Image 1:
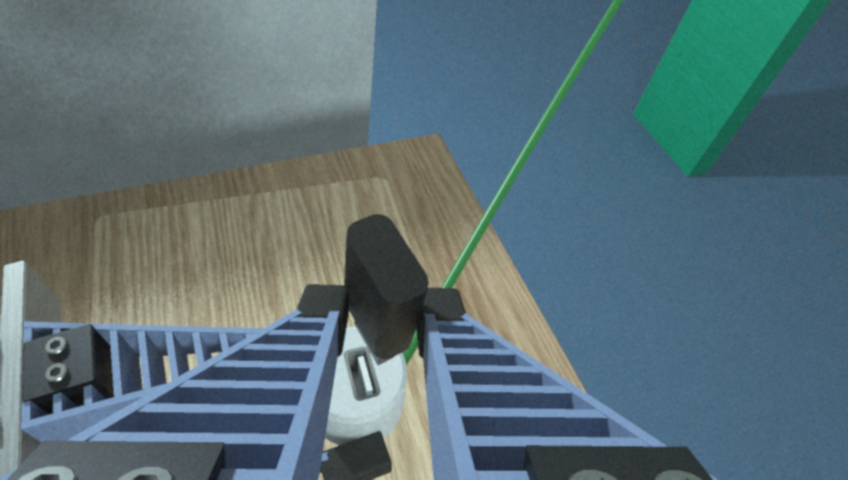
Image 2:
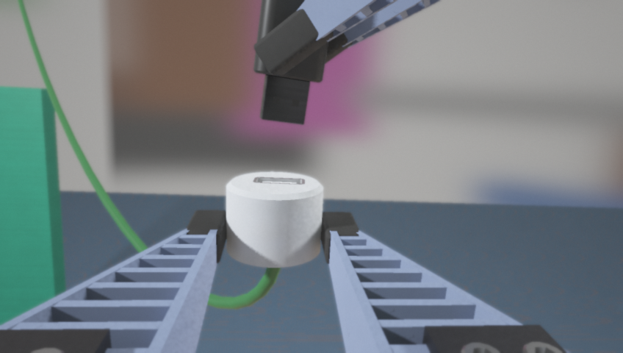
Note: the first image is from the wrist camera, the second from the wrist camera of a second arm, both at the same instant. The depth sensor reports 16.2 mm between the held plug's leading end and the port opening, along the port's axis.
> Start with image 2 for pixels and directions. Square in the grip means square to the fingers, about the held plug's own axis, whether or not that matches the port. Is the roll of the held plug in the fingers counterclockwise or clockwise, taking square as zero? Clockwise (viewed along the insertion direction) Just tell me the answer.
Counterclockwise
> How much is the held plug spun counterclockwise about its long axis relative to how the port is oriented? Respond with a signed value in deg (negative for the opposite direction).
14
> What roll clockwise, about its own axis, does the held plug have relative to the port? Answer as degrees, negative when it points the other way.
-14
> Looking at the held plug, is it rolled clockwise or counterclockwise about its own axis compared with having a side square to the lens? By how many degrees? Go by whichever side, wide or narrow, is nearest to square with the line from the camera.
Counterclockwise, 12°
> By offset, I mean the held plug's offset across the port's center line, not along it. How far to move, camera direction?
3 mm toward the camera.
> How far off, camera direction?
3 mm too far from the camera.
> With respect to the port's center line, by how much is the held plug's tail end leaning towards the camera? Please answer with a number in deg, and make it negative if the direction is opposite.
-1
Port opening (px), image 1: (361, 372)
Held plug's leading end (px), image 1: (373, 340)
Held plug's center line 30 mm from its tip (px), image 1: (383, 280)
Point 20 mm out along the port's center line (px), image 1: (360, 335)
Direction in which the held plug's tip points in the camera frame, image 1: [-0.13, 0.53, 0.84]
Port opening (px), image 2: (279, 180)
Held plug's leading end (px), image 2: (281, 121)
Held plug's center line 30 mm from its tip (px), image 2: (297, 8)
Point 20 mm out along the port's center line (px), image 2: (281, 108)
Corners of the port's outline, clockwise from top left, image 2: (257, 177), (301, 179), (301, 183), (255, 182)
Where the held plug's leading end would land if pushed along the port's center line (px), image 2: (280, 178)
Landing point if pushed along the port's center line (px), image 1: (373, 370)
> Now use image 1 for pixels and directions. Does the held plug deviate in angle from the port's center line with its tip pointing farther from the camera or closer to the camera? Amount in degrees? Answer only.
Farther, 6°
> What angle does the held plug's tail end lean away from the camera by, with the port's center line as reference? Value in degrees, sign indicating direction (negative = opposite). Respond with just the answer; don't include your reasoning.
-6
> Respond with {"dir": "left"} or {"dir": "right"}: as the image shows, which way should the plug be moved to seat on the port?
{"dir": "left"}
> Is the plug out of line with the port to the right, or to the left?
right
